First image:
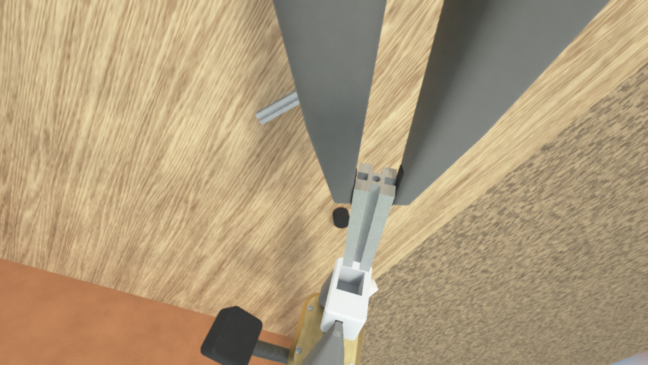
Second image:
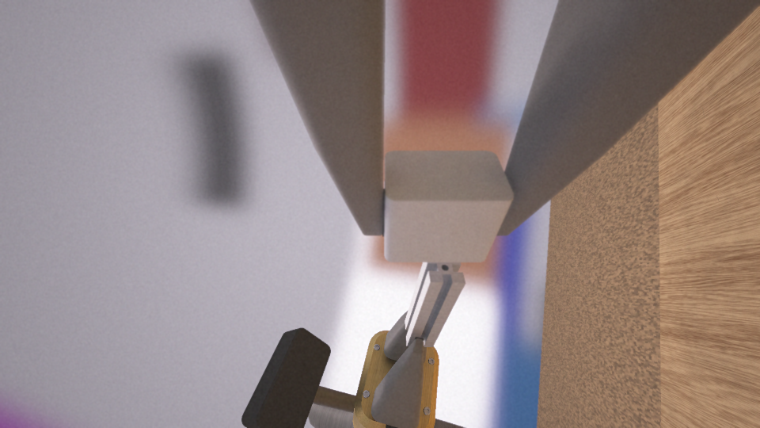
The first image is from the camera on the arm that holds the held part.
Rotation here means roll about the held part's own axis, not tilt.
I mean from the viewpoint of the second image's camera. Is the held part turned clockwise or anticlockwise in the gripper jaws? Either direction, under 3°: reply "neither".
anticlockwise
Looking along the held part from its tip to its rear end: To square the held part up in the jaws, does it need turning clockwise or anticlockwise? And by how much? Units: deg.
13° clockwise
